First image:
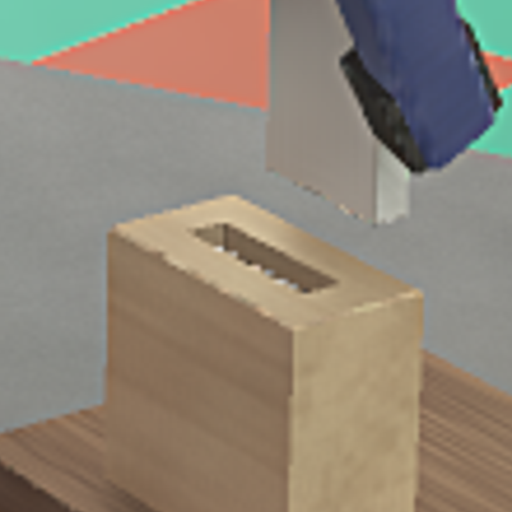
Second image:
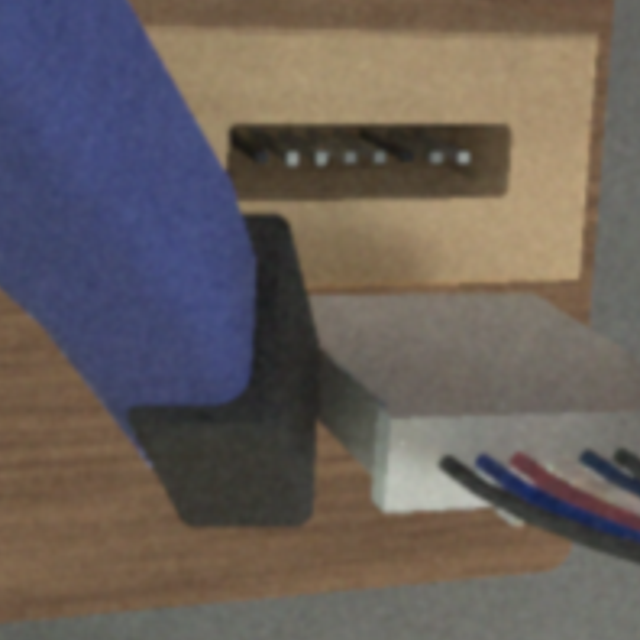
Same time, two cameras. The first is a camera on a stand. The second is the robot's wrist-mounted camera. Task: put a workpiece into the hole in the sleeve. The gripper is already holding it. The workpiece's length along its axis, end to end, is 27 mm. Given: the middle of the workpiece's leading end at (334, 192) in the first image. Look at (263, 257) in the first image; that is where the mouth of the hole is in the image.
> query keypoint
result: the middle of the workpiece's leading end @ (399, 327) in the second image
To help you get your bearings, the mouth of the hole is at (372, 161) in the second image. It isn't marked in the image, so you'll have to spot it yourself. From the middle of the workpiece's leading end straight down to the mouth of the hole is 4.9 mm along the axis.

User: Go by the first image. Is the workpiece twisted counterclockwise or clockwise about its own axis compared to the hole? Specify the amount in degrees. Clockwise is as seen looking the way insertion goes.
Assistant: Clockwise, 2°
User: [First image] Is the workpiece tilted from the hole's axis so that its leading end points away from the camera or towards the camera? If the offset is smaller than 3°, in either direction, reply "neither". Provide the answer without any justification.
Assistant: neither
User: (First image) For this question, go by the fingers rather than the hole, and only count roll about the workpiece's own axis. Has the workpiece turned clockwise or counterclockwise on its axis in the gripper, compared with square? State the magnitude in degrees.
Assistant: Clockwise, 6°
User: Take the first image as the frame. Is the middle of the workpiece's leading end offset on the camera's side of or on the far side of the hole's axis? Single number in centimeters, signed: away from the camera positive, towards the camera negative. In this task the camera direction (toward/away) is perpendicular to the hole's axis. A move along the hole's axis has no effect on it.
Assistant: 0.68
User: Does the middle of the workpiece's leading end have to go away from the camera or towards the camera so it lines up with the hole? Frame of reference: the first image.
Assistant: Towards
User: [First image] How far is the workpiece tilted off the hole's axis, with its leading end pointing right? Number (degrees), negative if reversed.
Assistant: 0
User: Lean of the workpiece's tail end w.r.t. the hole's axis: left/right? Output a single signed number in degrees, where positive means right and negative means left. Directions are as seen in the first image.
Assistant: 0
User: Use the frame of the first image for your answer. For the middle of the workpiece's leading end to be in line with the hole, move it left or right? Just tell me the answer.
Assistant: Left
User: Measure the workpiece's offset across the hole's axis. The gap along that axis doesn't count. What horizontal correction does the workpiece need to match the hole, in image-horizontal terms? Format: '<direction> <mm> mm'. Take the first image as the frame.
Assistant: left 7.2 mm
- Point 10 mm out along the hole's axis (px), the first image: (265, 168)
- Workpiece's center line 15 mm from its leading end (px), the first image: (339, 58)
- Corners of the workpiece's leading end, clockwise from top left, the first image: (263, 168), (297, 160), (408, 217), (374, 226)
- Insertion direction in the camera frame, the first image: [0.01, 0.95, 0.31]
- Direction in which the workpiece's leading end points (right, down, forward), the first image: [0.01, 0.95, 0.30]
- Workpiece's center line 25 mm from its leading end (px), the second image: (555, 447)
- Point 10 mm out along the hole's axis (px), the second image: (425, 192)
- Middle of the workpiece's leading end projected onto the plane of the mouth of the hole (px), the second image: (375, 308)
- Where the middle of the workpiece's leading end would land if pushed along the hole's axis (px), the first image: (333, 235)
